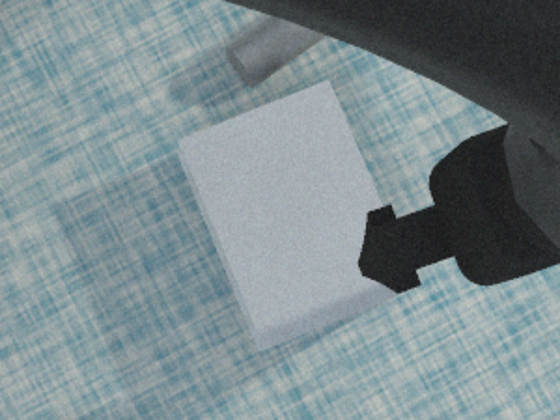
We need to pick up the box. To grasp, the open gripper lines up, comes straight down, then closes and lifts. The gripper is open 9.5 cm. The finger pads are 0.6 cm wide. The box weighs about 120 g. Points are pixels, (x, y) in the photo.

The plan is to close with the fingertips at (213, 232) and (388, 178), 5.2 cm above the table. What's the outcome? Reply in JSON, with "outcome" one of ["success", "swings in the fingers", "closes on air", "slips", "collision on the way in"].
{"outcome": "closes on air"}
